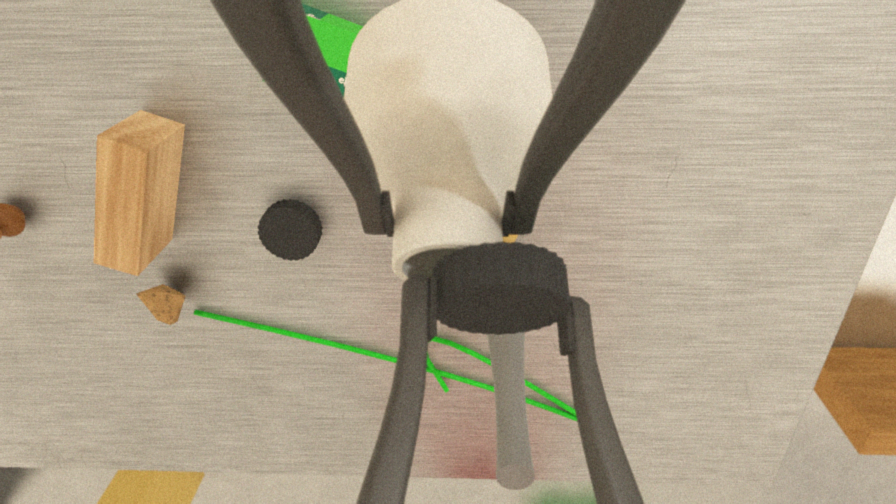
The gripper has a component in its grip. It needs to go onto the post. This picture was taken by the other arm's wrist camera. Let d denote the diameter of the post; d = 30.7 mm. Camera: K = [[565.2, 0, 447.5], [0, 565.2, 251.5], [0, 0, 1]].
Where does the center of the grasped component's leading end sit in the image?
(498,273)
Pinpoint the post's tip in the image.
(447,269)
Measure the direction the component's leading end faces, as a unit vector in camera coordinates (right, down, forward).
[0.00, -0.89, 0.46]
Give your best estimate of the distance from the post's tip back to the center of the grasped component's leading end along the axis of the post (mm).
1
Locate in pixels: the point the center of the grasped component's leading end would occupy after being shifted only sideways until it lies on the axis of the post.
(447,272)
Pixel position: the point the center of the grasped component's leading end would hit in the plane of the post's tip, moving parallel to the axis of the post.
(498,270)
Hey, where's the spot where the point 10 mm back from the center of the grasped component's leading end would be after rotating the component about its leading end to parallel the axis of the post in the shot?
(500,306)
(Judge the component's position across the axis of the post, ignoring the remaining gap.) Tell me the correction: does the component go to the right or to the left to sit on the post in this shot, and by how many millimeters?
To the left, 14 millimeters
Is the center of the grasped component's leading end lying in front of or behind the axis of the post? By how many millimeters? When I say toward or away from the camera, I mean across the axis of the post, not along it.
1 mm behind
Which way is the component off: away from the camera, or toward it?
away
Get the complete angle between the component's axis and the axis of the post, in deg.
0
